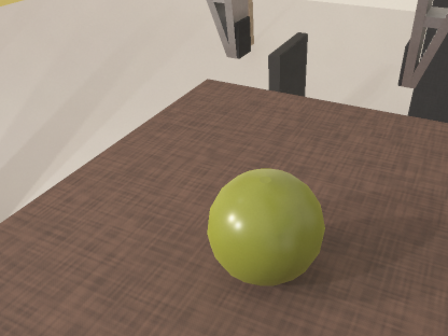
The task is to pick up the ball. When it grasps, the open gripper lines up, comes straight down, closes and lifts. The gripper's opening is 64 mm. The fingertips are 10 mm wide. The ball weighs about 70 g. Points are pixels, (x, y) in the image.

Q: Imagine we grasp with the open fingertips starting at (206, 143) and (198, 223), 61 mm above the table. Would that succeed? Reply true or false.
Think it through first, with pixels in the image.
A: Way in: clear.
Between the pads: nothing. They close 13 mm short of it.
Answer: false
